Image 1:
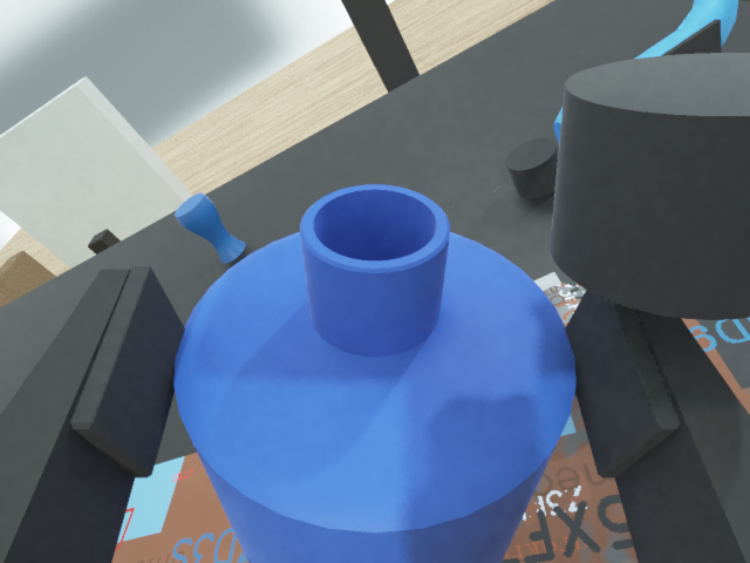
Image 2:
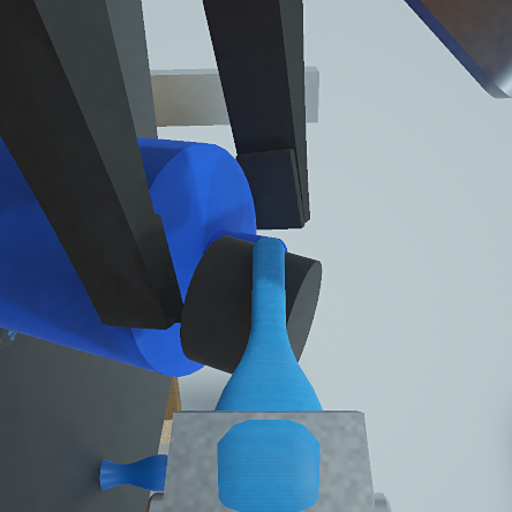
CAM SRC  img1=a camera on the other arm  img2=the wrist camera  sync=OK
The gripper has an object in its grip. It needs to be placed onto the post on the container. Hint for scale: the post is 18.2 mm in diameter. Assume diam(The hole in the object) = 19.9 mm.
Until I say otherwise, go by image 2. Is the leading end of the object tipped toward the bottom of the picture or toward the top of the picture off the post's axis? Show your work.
Leading end at (209, 298)
10 mm back along its center line: (261, 314)
If it were straight, that would be at (259, 308)
The difference has a component of 5.0 px toward the bottom of the picture
At about 5.73 px/mm, that's 5.0 / 5.73 = 0.9 mm
Its tail end leans asin(0.9 / 10) = 5° that way, so its leading end points toward the top of the picture
=> Up
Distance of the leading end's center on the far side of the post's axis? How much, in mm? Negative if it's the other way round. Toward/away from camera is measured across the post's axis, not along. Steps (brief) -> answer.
Image 2: leading end at (209, 298), post at (273, 277)
Image 1: leading end at (667, 253), post at (375, 221)
Let g be the gap along the axis, d the offset away from image 2's camera, and s the offset downward in image 2
s ≈ 6.6 mm
In image 2 it looks -10.5 mm out along the axis: 0.91 g + 0.4 d - 0.01 s = -10.5
In image 1 it looks 30.5 mm across the axis (right is positive): -0.88 d + 0.48 s = 30.5
Solving: g = 2.2 mm, d = -31.1 mm
=> -31.1
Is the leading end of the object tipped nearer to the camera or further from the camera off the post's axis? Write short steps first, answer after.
Leading end at (209, 298)
10 mm back along its center line: (261, 314)
If it were straight, that would be at (259, 308)
The difference has a component of 4.1 px further from the camera
At about 2.39 px/mm, that's 4.1 / 2.39 = 1.7 mm
Its tail end leans asin(1.7 / 10) = 10° that way, so its leading end points nearer to the camera
=> Nearer
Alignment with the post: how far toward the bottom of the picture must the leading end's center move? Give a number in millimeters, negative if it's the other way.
-6.6
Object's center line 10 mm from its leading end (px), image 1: (690, 160)
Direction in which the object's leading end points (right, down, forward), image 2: [-0.93, -0.29, 0.23]
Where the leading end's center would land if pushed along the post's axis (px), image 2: (199, 295)
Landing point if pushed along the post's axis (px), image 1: (659, 270)
